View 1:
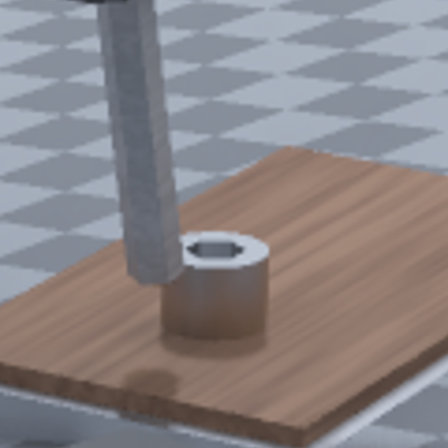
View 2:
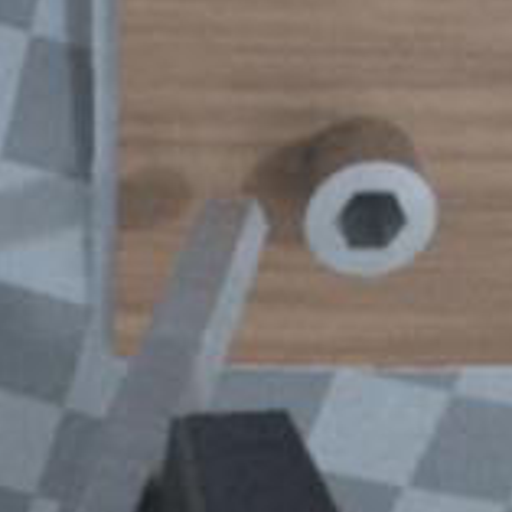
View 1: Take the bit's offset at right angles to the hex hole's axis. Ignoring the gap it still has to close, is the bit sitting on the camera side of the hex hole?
Yes
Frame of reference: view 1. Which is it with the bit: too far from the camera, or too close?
Too close to the camera, 10.8 mm.
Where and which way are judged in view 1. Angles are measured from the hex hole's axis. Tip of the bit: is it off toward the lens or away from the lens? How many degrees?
Away from the lens, 10.0°
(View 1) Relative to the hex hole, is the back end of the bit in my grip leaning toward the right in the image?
No
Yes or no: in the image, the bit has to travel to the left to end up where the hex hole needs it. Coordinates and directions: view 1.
No
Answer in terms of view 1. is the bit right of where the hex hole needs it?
no
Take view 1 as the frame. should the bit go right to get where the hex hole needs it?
yes
